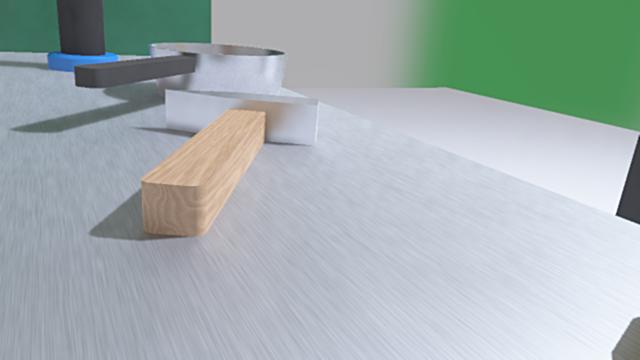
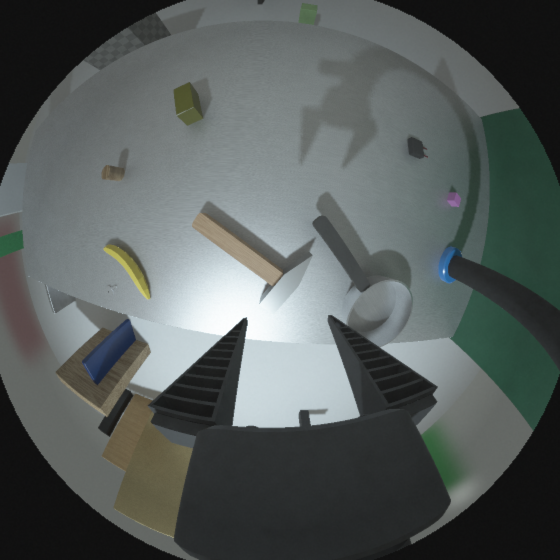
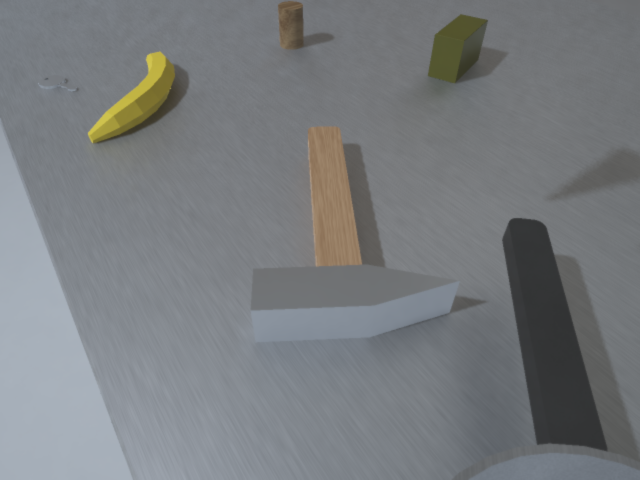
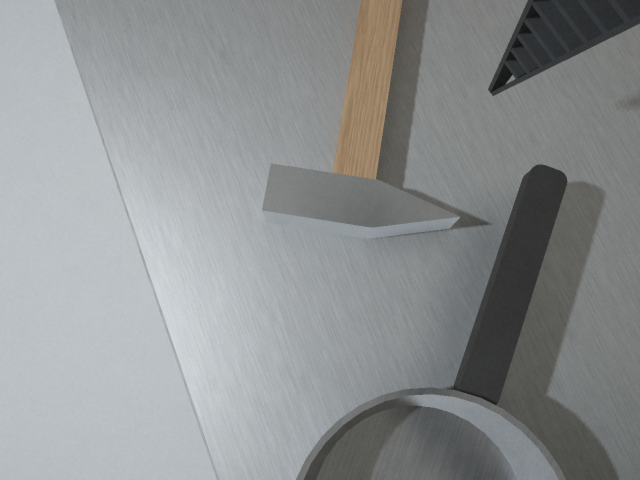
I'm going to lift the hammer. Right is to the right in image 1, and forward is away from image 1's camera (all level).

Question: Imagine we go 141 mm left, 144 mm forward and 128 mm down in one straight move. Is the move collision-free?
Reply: Yes
